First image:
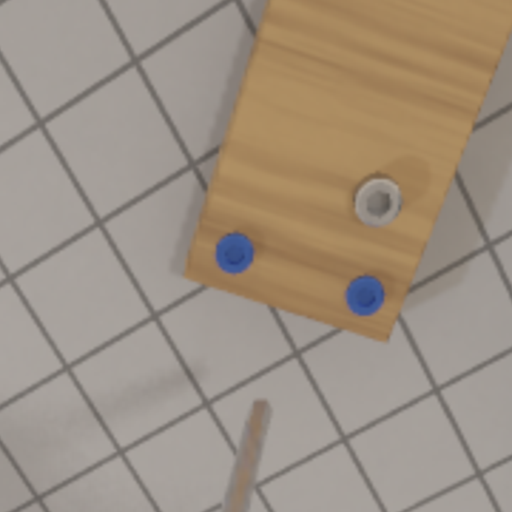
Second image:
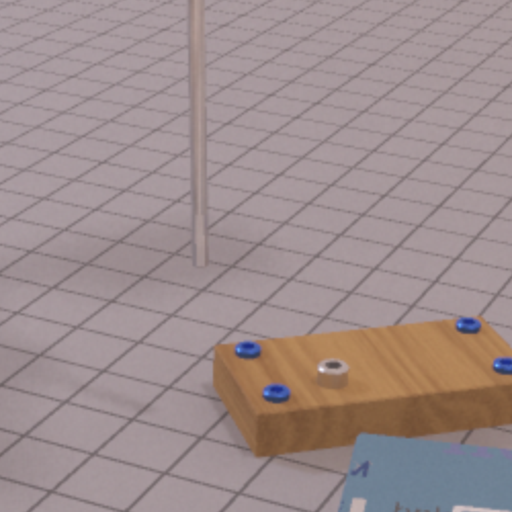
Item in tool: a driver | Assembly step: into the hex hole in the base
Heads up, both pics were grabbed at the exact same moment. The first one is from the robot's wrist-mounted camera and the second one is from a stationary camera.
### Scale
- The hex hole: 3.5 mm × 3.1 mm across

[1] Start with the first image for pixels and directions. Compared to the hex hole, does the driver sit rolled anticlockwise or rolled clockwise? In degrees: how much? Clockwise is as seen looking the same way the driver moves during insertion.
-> Hard to tell from this view: probably between 4 deg anticlockwise and 32 deg anticlockwise. A closer look or another angle would help.

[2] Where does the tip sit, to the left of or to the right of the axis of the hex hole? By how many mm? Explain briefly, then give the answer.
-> Tip at (260, 409), hex hole at (378, 203)
Gap along the axis ≈ 19.3 mm
Pushed straight in, it lands at (258, 360)
Its miss has a component of 144.8 px to the left
Scale that way ≈ 7.61 px/mm
Offset = 144.8 / 7.61 = 19.0 mm
Answer: left, 19.0 mm

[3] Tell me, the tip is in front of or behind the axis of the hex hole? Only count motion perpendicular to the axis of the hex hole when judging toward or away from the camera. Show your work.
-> The first image: tip at (260, 409), hex hole at (378, 203)
The second image: tip at (200, 266), hex hole at (333, 365)
Let g be the gap along the axis, d the offset away from the first image's camera, and s the offset to the right in the first image
s ≈ -19.0 mm
In the first image it looks 17.3 mm out along the axis: 0.24 g + 0.95 d + 0.18 s = 17.3
In the second image it looks 16.7 mm out along the axis: 0.89 g - 0.35 d - 0.29 s = 16.7
Solving: g = 19.2 mm, d = 17.0 mm
Answer: behind

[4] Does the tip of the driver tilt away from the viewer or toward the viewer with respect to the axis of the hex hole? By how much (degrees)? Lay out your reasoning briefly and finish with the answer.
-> Tip at (260, 409)
30 mm back along its center line: (238, 494)
If it were straight, that would be at (265, 504)
The difference has a component of 14.3 px toward the viewer
At about 8.48 px/mm, that's 14.3 / 8.48 = 1.7 mm
Its rear end leans asin(1.7 / 30) = 3° that way, so its tip points away from the viewer
Answer: away, 3 deg

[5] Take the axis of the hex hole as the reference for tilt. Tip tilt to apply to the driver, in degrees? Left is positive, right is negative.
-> +5°

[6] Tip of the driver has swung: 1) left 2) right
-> 2
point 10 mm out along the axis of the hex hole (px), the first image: (385, 222)
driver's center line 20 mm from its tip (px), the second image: (198, 157)
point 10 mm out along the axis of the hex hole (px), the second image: (336, 317)
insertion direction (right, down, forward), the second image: [-0.04, 0.83, 0.55]
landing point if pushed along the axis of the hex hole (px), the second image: (199, 360)
